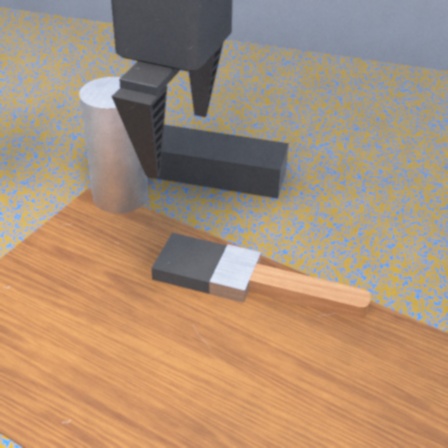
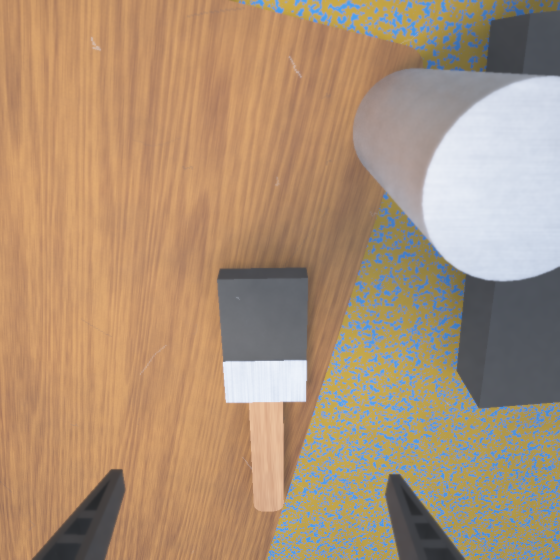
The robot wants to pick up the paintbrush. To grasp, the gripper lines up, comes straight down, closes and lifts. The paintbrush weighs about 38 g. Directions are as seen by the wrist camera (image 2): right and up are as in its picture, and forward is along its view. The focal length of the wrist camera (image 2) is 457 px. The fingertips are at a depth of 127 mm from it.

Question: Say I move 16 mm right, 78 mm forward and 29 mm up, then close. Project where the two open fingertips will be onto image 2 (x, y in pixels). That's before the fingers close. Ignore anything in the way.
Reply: (220, 339) and (382, 343)

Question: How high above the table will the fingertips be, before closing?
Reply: 28 mm

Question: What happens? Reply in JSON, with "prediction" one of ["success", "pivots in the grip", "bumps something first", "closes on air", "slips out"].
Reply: {"prediction": "closes on air"}

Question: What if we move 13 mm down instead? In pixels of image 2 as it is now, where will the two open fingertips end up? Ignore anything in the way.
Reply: (124, 525) and (387, 529)
